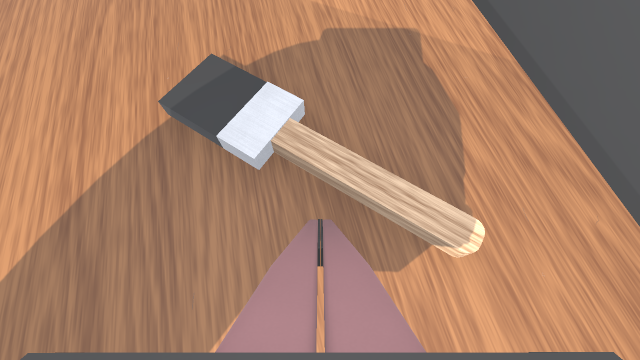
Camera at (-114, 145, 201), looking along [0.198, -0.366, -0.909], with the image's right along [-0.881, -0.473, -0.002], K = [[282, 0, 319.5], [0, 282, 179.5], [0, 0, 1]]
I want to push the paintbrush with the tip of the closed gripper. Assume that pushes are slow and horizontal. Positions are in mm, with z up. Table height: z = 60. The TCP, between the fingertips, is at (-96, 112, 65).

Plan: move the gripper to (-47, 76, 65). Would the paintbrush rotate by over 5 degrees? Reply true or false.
false
